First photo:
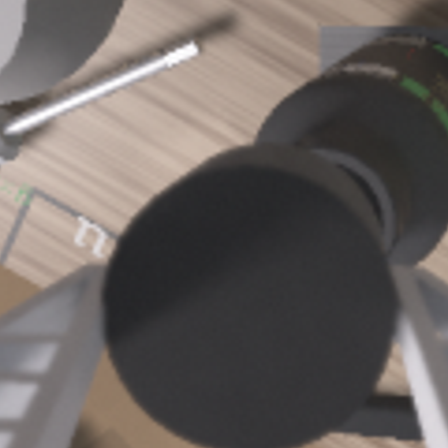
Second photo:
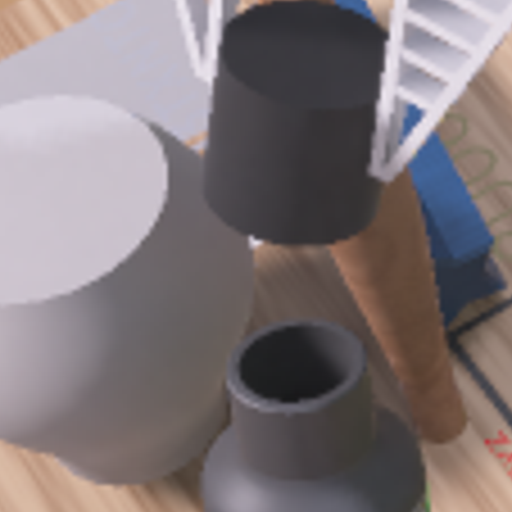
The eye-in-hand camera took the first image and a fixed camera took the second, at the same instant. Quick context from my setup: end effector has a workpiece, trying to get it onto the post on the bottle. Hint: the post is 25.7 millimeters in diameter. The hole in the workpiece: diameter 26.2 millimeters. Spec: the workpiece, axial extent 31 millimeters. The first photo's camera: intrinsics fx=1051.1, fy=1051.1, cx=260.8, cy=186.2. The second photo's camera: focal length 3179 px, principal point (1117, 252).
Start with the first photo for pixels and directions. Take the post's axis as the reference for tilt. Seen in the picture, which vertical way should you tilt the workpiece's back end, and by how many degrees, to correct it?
Down, 7°

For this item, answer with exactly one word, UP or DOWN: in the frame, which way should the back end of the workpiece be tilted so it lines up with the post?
DOWN

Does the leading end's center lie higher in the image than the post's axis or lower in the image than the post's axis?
Higher

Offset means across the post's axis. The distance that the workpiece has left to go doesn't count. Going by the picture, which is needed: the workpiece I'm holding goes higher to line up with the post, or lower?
lower

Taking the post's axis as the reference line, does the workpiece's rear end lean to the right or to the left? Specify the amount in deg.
10 degrees right

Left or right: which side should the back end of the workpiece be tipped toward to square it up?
Left
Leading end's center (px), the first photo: (267, 258)
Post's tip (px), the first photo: (321, 221)
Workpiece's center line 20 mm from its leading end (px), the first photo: (255, 290)
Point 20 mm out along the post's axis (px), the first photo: (295, 256)
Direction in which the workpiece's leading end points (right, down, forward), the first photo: [0.08, -0.12, 0.99]
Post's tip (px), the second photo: (296, 363)
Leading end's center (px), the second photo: (291, 191)
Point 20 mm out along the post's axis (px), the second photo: (284, 282)
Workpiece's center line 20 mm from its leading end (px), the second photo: (304, 103)
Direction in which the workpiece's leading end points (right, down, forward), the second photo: [-0.27, 0.76, 0.60]
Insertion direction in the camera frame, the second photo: [-0.06, 0.75, 0.66]
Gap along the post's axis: 38 mm
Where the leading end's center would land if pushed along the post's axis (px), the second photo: (313, 346)
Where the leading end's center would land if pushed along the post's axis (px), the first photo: (323, 191)

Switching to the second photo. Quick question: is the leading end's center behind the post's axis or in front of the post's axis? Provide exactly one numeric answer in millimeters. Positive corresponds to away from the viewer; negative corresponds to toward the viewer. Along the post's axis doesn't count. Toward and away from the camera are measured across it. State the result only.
4

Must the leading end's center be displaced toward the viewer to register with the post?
Yes
